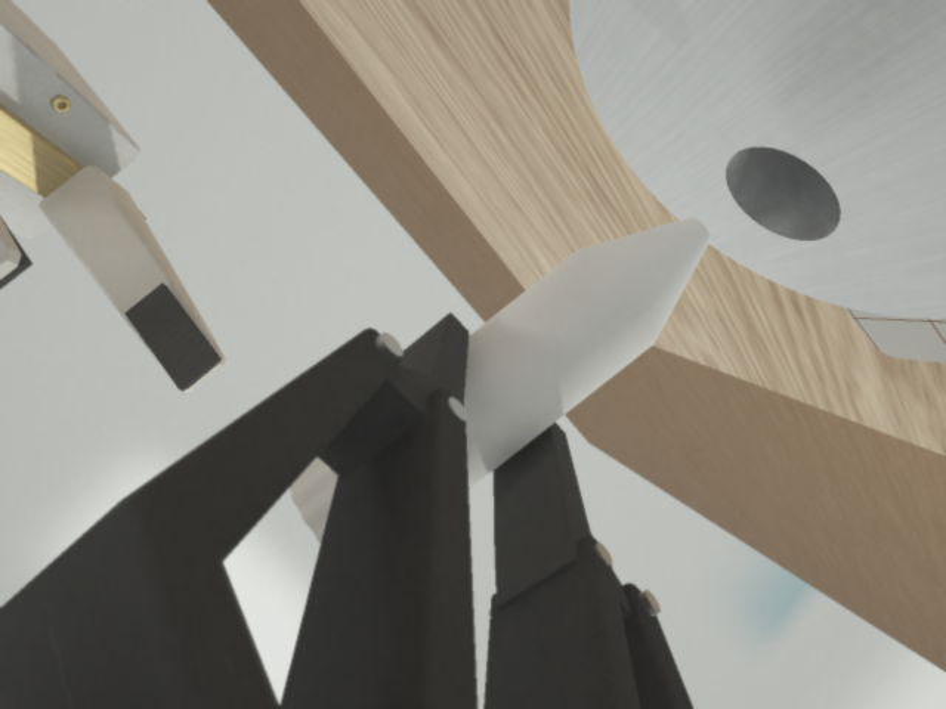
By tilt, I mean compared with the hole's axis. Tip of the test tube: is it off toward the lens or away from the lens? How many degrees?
Toward the lens, 7°

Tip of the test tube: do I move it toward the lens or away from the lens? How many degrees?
Away from the lens, 7°

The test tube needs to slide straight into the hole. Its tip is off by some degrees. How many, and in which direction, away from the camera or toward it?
7 degrees, toward the camera.

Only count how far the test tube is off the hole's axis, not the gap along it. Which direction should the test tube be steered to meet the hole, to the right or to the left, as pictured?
It should be steered to the right.

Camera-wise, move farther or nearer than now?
Farther

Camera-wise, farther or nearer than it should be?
Nearer

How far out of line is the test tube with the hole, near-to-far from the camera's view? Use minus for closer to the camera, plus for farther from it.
-5.3 mm

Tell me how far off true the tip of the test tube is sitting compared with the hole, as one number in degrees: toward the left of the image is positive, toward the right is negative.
-10°

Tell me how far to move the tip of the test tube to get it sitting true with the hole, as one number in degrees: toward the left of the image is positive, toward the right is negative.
10°

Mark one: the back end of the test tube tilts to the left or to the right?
left
